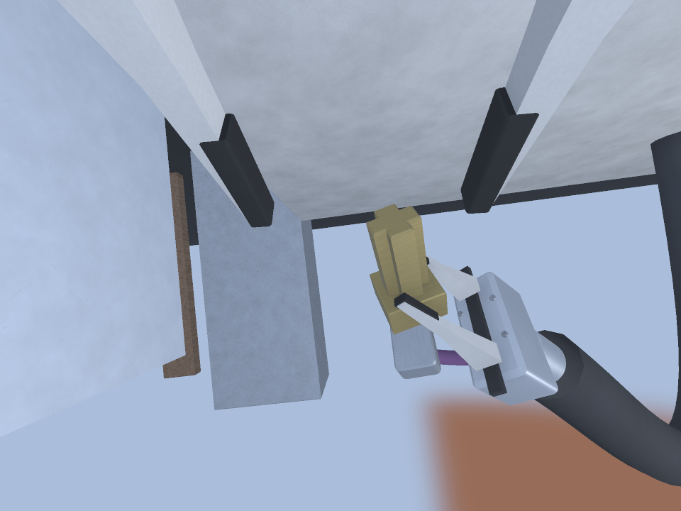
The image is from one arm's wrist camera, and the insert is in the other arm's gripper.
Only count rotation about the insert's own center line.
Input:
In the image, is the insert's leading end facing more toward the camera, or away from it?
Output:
toward

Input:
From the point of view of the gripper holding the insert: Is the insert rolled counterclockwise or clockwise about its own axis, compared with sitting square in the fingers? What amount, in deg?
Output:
clockwise, 19.0°
